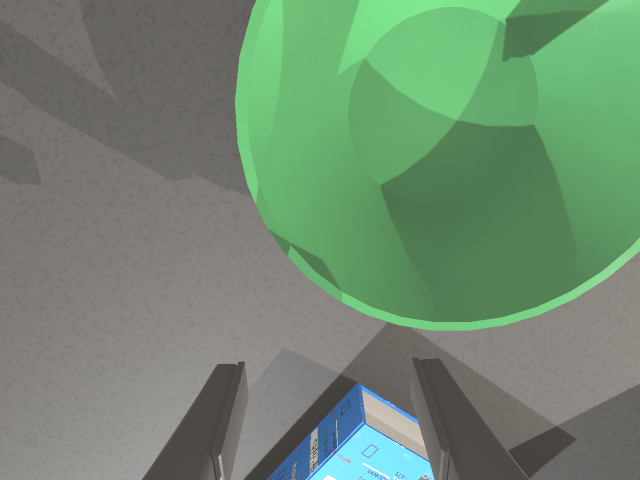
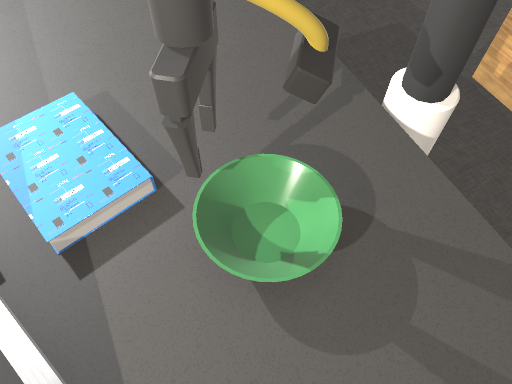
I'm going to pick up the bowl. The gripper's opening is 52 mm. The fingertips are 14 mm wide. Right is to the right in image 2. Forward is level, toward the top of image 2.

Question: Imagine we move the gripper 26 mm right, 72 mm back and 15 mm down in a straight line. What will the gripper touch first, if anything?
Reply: Nothing
